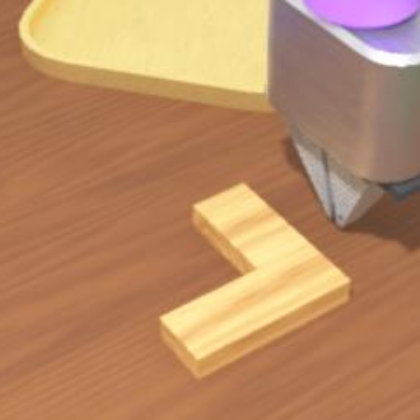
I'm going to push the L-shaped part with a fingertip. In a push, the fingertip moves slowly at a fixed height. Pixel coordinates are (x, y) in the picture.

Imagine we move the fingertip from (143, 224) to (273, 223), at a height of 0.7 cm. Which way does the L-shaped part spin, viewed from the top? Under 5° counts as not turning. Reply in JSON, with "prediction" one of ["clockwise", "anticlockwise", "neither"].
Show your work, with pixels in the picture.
In the picture, it goes mostly right.
The center of mass is at (253, 278).
The push's line passes above the center of mass.
Pushing right, above the center of mass, turns it clockwise.
Answer: {"prediction": "clockwise"}
